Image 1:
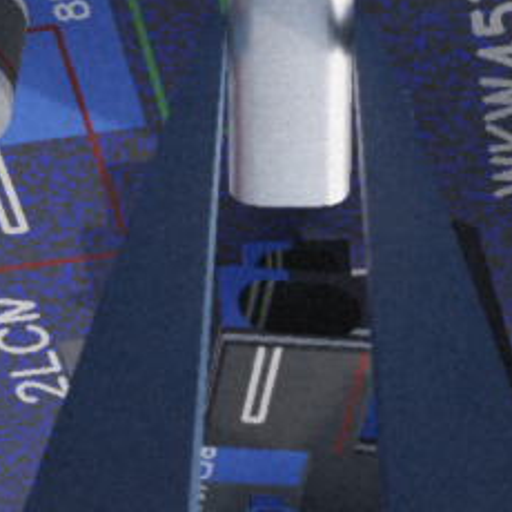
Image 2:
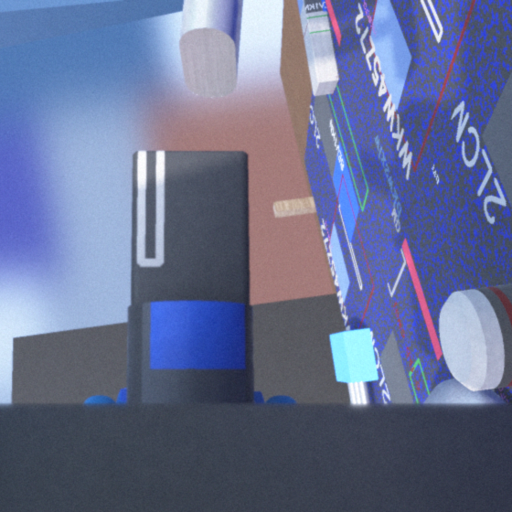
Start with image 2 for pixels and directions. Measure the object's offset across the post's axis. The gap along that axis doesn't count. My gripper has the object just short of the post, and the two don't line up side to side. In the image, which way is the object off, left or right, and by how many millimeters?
Left, 1.0 mm
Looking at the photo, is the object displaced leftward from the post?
Yes
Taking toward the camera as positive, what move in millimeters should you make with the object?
-1.3 mm
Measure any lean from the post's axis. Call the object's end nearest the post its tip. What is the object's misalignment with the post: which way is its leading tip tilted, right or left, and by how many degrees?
Left, 6 degrees
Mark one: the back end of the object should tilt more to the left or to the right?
left
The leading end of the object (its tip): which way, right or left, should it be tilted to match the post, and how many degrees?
Right, 6°
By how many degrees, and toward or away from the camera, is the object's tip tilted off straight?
10 degrees, toward the camera.
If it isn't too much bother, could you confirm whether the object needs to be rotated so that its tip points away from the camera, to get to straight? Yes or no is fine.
Yes
